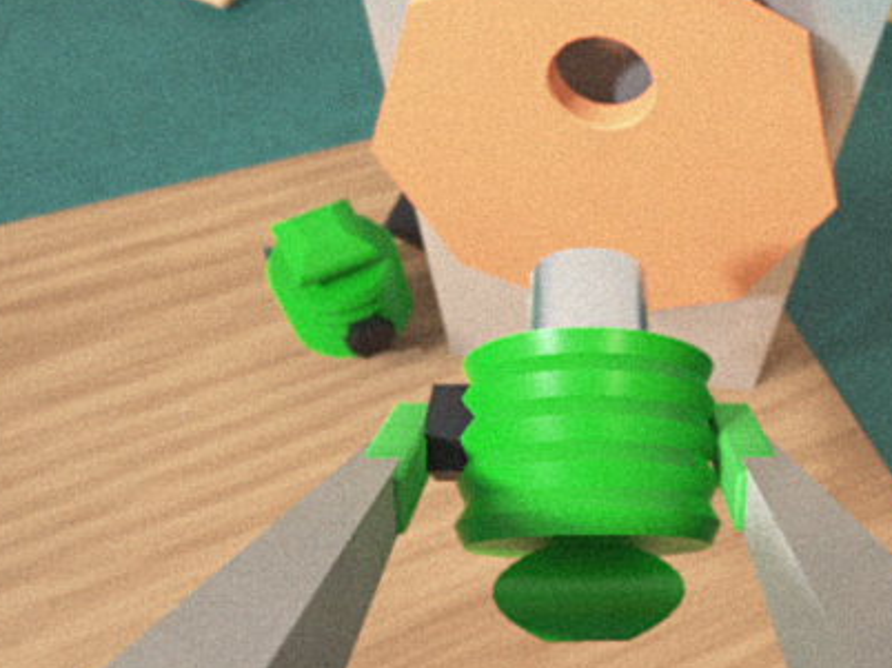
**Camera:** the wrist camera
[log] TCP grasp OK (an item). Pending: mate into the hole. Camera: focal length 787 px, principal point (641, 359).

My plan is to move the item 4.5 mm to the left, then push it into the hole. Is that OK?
Not yet. Tilt the item's rear end 9 deg to the left and 13 deg nearer to the camera, pivoting on its tip. Then make that move, and guide it straight in.
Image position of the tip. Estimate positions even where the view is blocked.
(589, 273)
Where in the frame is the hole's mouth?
(601, 85)
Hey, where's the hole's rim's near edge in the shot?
(609, 40)
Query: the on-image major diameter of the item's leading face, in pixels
112 px
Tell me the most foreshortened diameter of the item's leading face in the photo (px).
48 px
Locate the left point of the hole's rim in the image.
(549, 73)
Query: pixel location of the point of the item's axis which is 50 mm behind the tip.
(588, 575)
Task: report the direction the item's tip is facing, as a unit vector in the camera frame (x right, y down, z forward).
[-0.02, -0.94, 0.33]
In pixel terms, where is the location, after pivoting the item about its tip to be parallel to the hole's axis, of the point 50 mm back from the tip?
(538, 556)
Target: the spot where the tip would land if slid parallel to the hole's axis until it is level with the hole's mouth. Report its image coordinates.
(622, 92)
